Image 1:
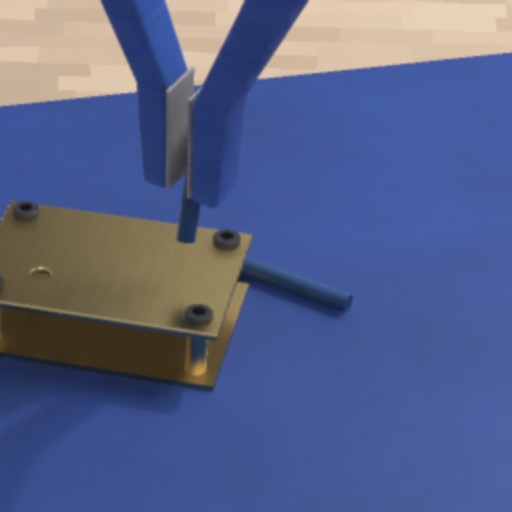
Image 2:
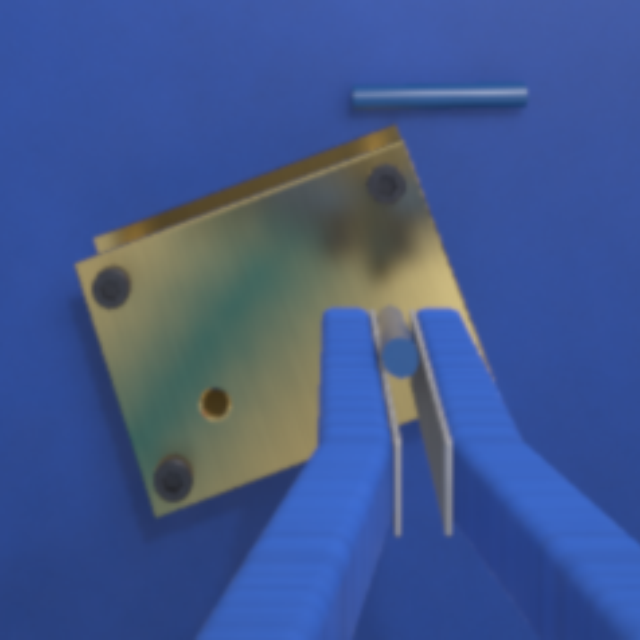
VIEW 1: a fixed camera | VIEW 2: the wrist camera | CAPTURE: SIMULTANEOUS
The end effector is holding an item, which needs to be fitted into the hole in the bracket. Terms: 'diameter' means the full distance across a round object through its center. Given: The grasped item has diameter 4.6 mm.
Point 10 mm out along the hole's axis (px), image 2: (208, 434)
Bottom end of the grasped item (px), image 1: (185, 239)

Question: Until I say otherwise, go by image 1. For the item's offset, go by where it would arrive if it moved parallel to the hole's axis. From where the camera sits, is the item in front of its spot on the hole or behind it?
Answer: in front

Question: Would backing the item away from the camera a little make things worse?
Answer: No

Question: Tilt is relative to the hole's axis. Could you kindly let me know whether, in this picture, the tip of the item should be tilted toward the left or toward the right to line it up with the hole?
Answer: The tip should be tilted toward the right.

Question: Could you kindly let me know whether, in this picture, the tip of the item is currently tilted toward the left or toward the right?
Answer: The tip is tilted toward the left.
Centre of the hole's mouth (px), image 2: (215, 404)
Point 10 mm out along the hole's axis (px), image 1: (41, 239)
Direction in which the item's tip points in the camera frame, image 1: [-0.05, 0.88, 0.48]
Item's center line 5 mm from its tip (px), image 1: (188, 220)
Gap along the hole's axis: 11.3 mm

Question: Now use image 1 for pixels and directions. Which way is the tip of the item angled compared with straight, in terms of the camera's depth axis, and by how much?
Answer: Toward the camera, 12°

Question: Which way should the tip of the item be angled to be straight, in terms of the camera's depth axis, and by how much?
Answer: Away from the camera, 12°
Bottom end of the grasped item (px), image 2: (390, 321)
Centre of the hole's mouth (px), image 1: (40, 273)
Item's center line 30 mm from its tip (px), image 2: (399, 354)
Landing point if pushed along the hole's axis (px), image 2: (385, 295)
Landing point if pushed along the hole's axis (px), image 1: (183, 278)

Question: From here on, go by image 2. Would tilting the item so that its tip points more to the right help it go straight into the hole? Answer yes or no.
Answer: no

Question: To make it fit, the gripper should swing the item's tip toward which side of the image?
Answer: Left
